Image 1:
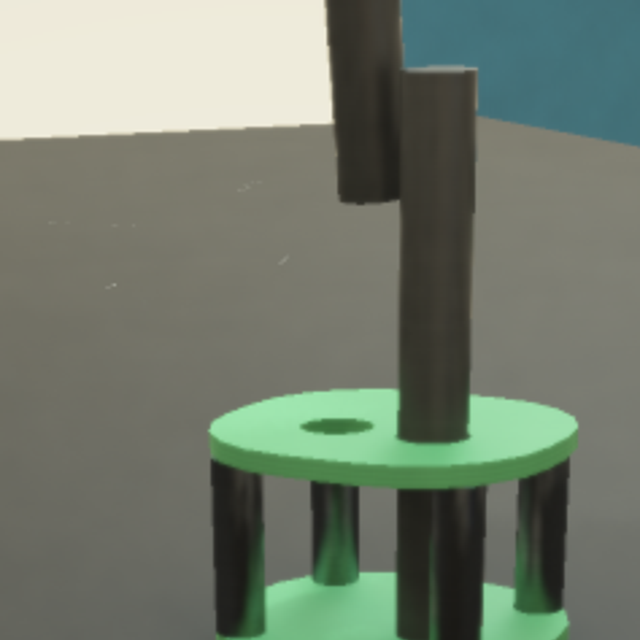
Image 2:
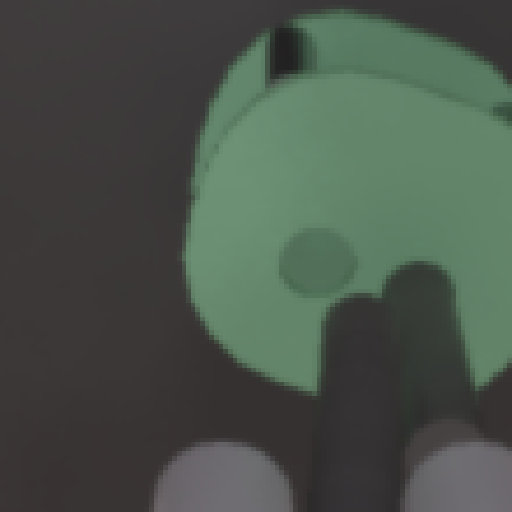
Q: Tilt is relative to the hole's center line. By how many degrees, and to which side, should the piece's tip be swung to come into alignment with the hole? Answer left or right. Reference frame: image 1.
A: 4 degrees, left
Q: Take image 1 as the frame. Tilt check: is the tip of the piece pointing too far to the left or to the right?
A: right
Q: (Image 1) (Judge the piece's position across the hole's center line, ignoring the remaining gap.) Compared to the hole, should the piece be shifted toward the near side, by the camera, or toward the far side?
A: Toward the near side, 2.1 mm.
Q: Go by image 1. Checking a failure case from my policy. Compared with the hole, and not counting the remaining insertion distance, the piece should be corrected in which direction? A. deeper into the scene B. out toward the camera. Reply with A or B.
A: B
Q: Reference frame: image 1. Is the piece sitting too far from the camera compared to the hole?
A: Yes
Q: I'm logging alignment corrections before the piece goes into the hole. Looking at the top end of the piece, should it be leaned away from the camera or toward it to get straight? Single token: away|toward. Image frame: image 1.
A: away
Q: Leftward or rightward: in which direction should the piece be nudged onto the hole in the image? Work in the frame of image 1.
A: Leftward
